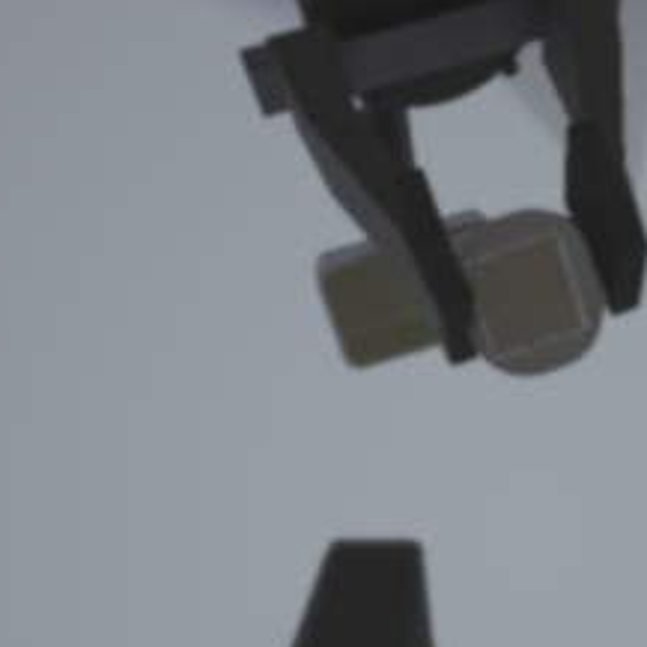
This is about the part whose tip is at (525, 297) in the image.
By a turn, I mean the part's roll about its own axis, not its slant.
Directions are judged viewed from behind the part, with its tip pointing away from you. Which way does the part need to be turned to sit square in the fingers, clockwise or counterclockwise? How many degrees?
2 degrees counterclockwise
